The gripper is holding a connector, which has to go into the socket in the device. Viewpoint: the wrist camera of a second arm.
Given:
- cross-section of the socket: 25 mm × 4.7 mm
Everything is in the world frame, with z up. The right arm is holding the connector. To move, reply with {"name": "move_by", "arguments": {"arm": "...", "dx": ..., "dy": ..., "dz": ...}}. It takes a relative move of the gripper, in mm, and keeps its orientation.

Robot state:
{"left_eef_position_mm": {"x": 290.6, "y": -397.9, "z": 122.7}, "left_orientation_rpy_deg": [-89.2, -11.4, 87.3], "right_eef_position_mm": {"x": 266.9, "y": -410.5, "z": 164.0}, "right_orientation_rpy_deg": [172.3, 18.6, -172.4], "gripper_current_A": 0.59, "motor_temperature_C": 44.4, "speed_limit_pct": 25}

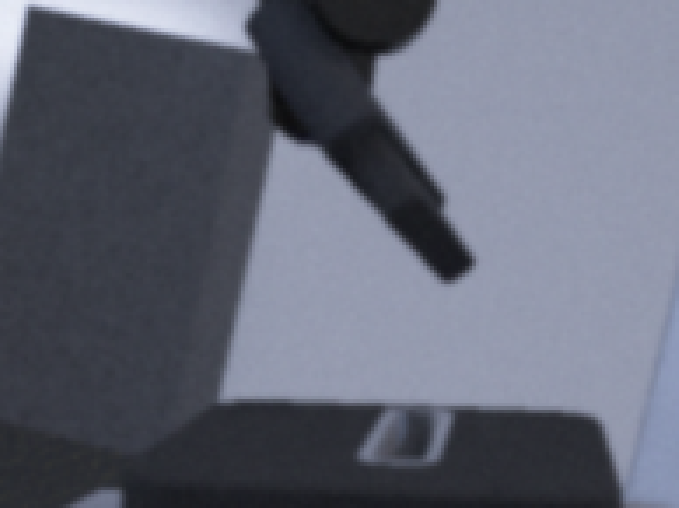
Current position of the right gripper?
{"x": 266.9, "y": -410.5, "z": 164.0}
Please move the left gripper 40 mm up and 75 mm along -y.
{"name": "move_by", "arguments": {"arm": "left", "dx": 0.0, "dy": -75.0, "dz": 40.0}}
